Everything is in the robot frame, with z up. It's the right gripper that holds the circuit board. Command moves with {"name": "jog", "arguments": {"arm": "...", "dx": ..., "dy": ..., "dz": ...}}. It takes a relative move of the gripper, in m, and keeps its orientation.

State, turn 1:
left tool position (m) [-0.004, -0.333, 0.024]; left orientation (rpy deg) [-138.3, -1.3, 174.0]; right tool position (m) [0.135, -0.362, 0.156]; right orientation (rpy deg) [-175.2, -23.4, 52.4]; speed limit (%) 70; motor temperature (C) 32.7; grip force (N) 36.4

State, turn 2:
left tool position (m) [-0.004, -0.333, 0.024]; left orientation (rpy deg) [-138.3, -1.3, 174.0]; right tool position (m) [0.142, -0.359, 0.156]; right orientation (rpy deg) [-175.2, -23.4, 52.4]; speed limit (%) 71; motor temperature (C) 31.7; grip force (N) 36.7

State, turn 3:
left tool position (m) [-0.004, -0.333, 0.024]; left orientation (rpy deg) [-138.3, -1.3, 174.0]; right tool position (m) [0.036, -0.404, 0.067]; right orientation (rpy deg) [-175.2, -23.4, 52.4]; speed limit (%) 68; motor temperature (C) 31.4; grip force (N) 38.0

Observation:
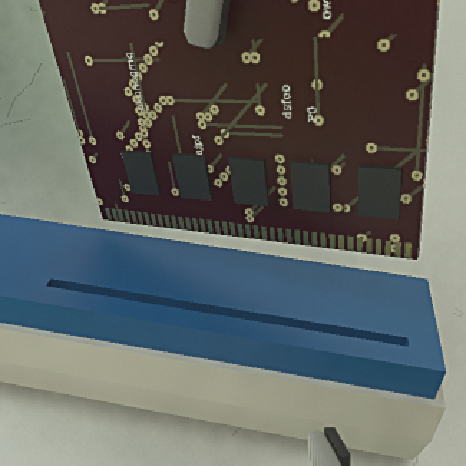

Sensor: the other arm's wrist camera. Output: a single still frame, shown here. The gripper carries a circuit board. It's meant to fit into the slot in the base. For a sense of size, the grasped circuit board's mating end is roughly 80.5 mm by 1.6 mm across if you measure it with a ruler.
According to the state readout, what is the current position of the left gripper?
[-0.004, -0.333, 0.024]
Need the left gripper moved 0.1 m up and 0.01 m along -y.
{"name": "jog", "arguments": {"arm": "left", "dx": 0.000, "dy": -0.010, "dz": 0.100}}
